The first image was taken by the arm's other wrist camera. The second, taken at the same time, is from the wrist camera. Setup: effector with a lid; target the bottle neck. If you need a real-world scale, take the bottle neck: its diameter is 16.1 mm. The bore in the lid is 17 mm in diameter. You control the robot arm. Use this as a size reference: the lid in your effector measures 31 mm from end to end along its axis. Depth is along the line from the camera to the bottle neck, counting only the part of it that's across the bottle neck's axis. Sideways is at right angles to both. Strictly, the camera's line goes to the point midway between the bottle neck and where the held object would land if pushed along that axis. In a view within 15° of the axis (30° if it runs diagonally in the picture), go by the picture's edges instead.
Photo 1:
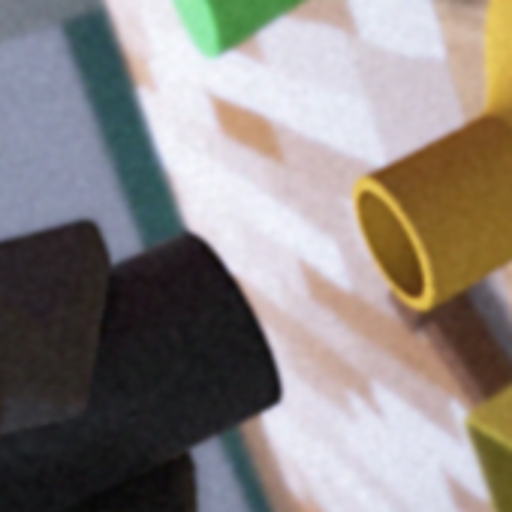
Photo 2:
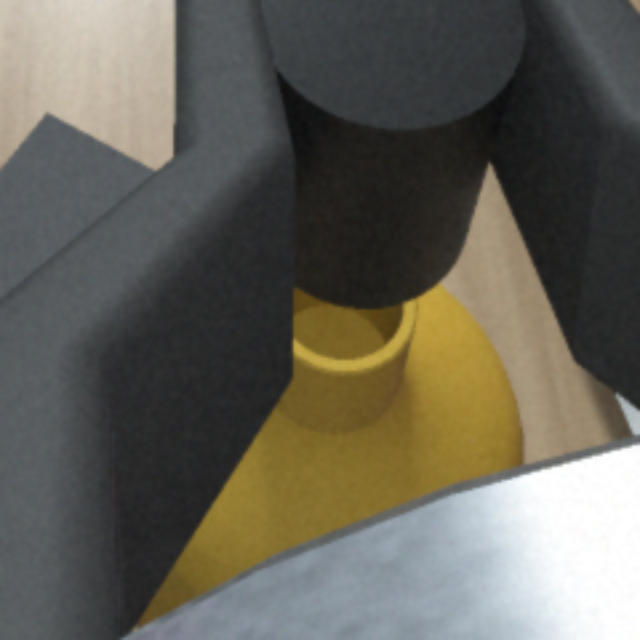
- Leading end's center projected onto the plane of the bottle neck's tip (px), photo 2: (343, 296)
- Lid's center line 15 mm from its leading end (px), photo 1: (96, 381)
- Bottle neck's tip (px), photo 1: (390, 245)
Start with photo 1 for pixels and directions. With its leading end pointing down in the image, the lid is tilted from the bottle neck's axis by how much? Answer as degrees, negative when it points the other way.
-1
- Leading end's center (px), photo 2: (358, 208)
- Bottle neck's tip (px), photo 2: (340, 299)
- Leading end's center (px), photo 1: (233, 317)
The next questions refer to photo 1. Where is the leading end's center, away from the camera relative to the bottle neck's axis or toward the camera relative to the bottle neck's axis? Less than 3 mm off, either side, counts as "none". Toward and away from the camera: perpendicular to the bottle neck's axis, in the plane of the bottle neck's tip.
none
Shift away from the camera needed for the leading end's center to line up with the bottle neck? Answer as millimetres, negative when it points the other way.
-0.1
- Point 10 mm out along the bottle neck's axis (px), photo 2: (348, 253)
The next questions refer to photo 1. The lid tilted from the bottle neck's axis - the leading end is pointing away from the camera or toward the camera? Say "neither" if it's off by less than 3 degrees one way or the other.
neither
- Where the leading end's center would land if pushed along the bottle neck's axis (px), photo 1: (388, 241)
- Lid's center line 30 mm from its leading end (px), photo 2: (389, 21)
